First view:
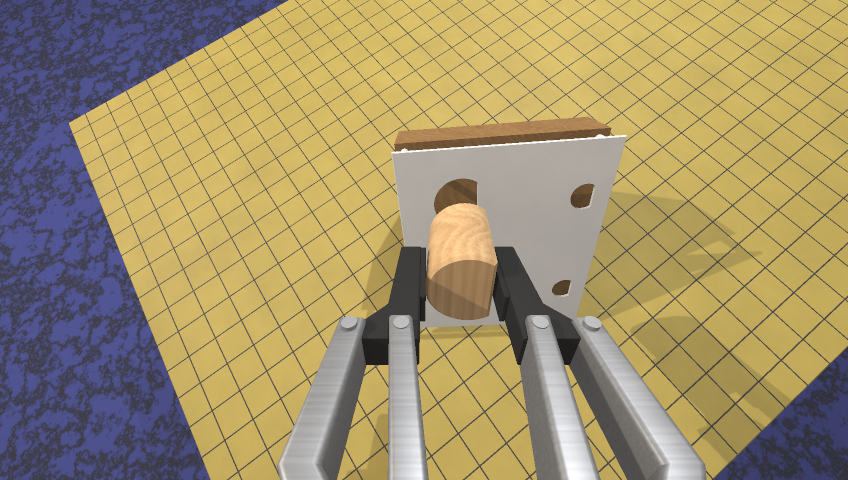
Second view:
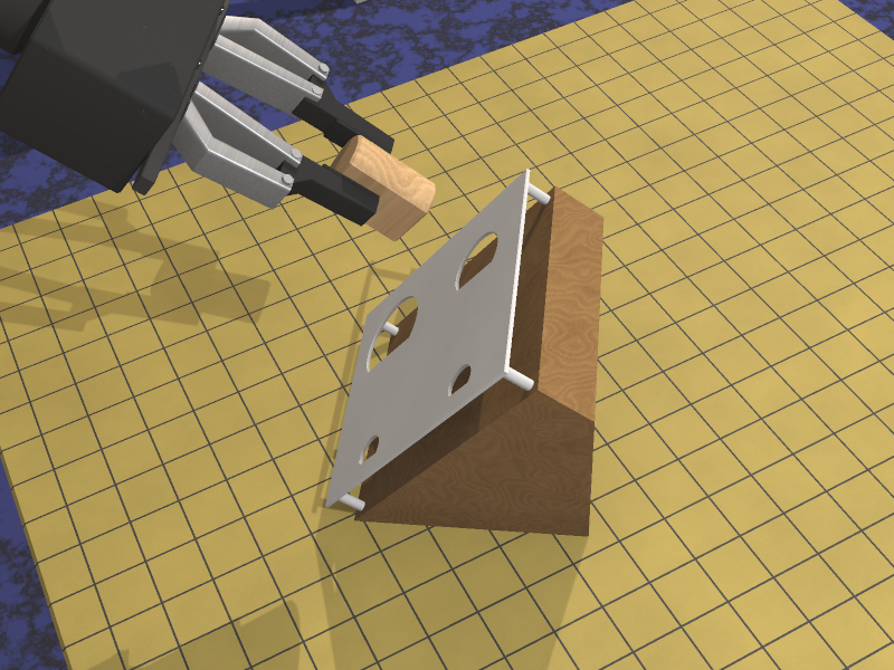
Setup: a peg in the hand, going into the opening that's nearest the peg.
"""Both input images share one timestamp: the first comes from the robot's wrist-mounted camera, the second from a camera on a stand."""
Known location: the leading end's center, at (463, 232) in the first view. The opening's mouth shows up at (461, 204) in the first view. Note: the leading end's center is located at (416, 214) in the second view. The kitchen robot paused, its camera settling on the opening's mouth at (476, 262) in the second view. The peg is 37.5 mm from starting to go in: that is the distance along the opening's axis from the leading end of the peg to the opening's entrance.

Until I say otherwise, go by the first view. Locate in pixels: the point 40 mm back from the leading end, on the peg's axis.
(468, 288)

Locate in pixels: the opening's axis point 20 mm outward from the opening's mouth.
(464, 221)

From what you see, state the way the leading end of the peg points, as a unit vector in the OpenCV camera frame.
[0.05, -0.55, 0.83]

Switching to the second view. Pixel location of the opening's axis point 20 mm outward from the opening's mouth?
(441, 241)

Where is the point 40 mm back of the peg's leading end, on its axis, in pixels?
(343, 167)

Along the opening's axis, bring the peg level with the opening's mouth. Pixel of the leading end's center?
(481, 254)

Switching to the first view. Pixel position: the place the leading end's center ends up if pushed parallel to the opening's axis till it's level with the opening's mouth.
(457, 198)

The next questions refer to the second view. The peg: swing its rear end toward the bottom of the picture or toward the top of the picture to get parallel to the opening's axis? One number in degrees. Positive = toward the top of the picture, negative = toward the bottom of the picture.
-2

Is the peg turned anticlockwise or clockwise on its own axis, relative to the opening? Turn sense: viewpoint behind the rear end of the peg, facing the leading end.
clockwise

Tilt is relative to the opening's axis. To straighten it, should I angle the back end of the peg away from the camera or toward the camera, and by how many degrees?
Toward the camera, 2 degrees

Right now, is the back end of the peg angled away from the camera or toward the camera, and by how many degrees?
Away from the camera, 2 degrees
